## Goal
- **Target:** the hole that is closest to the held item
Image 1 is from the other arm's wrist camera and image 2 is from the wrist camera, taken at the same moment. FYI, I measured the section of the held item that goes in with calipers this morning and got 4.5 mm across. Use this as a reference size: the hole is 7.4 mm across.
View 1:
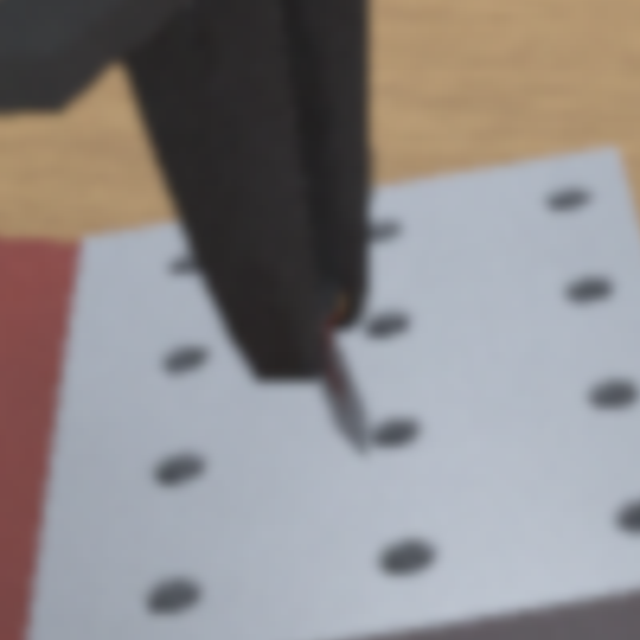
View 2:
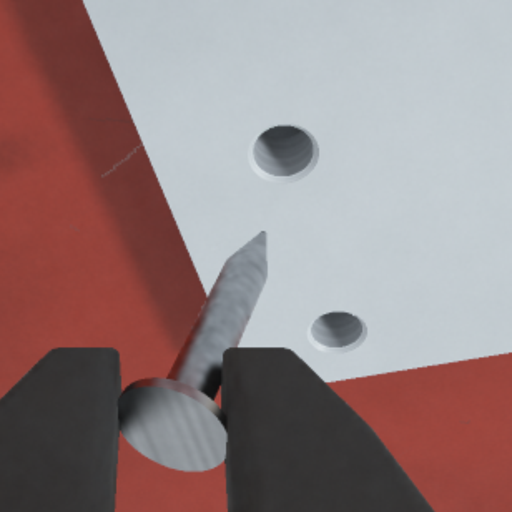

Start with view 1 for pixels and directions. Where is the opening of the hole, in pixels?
(407, 556)

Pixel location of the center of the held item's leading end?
(366, 456)

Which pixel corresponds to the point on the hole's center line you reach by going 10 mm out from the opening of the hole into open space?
(393, 494)

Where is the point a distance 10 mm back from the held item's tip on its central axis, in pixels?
(345, 403)

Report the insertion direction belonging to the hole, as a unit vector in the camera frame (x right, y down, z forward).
[0.11, 0.89, 0.45]

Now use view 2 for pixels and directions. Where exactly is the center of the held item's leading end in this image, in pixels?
(263, 233)

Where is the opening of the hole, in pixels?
(283, 154)

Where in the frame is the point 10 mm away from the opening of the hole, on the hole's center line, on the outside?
(284, 203)

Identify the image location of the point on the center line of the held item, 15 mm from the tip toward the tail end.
(220, 325)

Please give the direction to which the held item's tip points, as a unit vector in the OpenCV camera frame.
[0.35, -0.61, 0.71]

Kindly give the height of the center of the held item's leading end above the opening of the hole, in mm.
18

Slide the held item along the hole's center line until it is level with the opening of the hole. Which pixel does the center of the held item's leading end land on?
(263, 142)

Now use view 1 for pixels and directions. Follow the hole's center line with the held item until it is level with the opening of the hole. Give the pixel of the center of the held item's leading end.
(391, 567)

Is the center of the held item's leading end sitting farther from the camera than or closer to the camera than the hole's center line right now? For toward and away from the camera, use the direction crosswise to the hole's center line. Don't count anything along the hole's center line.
closer

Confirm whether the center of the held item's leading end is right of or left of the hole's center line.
left

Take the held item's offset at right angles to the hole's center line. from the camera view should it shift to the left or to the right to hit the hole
to the right

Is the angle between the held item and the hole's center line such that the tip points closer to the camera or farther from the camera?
farther

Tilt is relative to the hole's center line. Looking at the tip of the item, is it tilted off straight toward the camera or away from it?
Away

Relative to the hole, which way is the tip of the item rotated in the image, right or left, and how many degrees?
Right, 7 degrees

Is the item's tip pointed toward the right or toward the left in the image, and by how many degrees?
Toward the right, 7°

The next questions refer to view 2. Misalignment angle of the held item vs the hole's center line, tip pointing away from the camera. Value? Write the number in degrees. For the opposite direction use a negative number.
3

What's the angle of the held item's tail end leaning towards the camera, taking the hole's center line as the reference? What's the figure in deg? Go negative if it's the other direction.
3
